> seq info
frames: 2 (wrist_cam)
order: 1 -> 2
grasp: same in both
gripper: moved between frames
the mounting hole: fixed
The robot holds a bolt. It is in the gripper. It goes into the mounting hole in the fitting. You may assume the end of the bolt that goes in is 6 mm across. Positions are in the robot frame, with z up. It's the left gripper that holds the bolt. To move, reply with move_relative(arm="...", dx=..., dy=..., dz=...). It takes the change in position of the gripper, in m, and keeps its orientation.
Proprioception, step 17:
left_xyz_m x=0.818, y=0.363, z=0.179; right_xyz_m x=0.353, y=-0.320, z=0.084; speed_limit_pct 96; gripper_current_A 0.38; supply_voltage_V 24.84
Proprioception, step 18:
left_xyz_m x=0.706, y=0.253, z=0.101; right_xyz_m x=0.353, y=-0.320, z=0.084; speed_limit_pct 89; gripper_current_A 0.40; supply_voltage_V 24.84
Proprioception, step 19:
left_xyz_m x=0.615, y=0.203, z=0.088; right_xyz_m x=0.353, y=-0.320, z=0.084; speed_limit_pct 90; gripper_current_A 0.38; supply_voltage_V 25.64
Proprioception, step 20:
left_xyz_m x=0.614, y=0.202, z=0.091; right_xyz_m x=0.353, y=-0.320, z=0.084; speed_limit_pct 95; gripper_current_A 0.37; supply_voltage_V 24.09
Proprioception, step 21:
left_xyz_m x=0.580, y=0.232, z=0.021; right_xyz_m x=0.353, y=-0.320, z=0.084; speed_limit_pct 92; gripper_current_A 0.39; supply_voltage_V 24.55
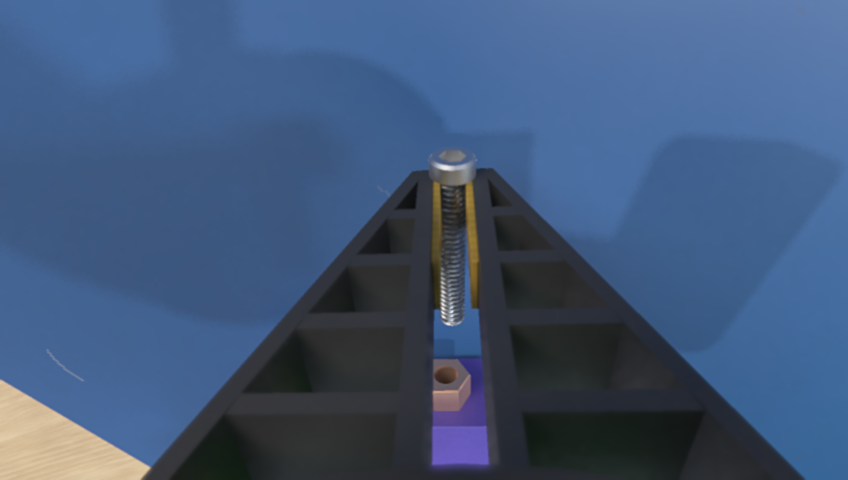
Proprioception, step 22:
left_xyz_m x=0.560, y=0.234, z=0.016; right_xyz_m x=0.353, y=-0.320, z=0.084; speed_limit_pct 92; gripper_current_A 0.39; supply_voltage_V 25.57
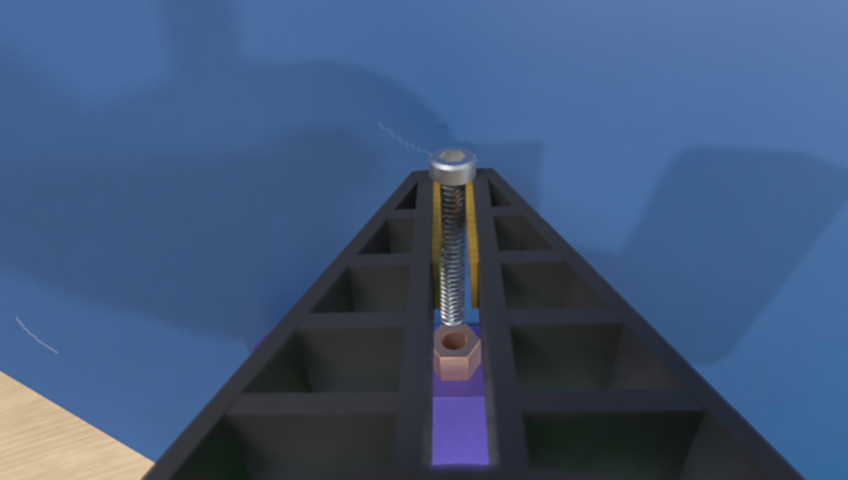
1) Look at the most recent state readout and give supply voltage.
25.57 V
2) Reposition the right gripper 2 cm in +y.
move_relative(arm="right", dx=0.000, dy=0.020, dz=0.000)
